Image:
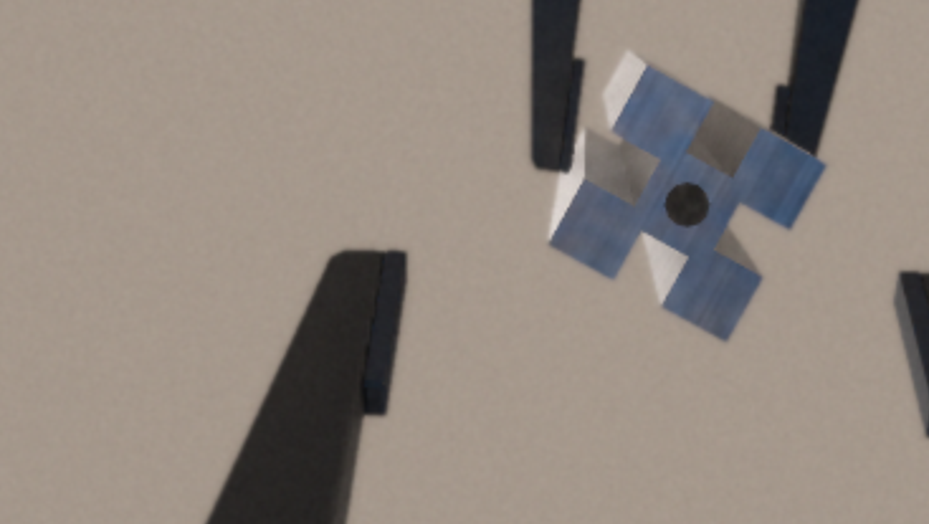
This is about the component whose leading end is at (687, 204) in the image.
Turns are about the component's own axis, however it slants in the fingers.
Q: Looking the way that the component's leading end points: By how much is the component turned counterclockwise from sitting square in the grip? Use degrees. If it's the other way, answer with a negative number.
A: 21
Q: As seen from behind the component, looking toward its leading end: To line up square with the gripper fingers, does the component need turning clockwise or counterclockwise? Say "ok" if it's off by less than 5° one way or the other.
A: clockwise
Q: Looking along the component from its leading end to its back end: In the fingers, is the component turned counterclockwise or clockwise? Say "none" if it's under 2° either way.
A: clockwise
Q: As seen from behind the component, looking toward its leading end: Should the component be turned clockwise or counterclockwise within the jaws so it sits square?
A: clockwise
